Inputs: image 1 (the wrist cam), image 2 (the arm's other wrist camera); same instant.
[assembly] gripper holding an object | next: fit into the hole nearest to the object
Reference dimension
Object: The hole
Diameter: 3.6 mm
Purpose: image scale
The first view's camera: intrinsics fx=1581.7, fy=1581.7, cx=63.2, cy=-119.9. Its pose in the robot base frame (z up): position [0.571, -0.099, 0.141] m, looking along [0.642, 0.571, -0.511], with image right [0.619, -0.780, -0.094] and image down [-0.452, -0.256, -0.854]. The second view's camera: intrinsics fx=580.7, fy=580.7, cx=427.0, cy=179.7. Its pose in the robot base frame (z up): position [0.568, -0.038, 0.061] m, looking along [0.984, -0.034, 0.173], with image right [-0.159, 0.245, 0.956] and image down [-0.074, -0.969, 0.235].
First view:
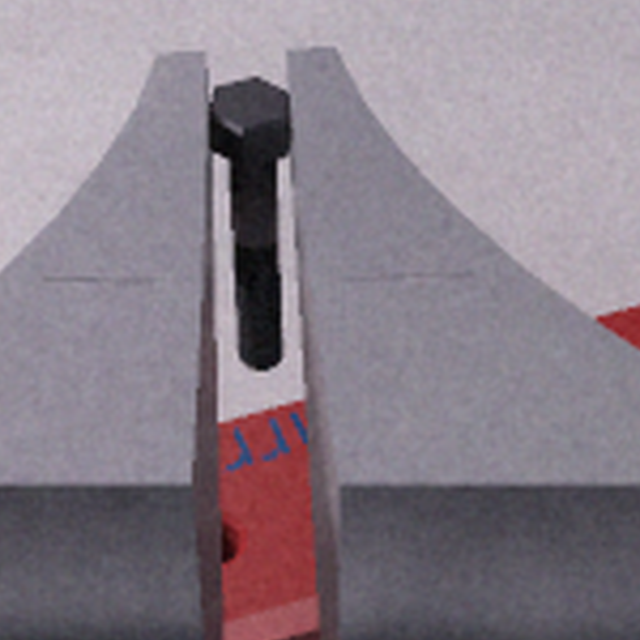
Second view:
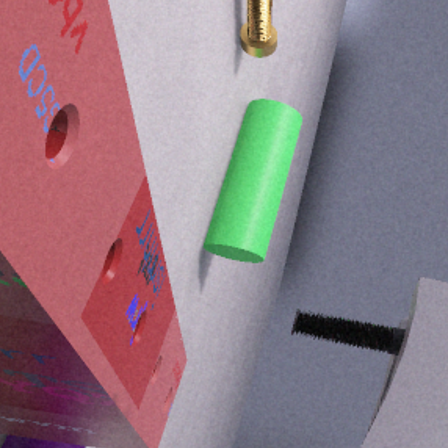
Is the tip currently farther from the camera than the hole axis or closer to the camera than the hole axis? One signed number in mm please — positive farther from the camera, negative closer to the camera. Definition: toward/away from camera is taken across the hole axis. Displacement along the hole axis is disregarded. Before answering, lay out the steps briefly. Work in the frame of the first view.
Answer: The first view: tip at (260, 354), hole at (214, 537)
The second view: tip at (294, 321), hole at (112, 261)
Let g be the gap along the axis, d the offset away from the first view's camera, and s the offset to the right in the first view
s ≈ 3.8 mm
In the first view it looks 10.8 mm out along the axis: 0.59 g + 0.8 d - 0.02 s = 10.8
In the second view it looks 18.6 mm out along the axis: 0.96 g + 0.17 d + 0.21 s = 18.6
Solving: g = 18.6 mm, d = -0.1 mm
Answer: -0.1
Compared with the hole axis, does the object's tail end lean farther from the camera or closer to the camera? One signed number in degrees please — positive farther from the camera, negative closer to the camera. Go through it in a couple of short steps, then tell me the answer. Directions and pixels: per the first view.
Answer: If it were straight, the object would be seen about 42° from end-on
It's seen about 42° from end-on
Its tail end leans 42 - 42 = 0°
Answer: 0
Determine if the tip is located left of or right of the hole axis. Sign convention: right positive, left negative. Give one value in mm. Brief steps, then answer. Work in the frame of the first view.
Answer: Tip at (260, 354), hole at (214, 537)
Gap along the axis ≈ 18.5 mm
Pushed straight in, it lands at (268, 538)
Its miss has a component of 53.5 px right
Scale that way ≈ 14.22 px/mm
Offset = 53.5 / 14.22 = 3.8 mm
Answer: +3.8
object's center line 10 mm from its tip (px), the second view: (384, 339)
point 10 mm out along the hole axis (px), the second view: (216, 281)
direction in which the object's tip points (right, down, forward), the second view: [-0.96, -0.24, -0.17]
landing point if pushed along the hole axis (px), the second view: (113, 286)
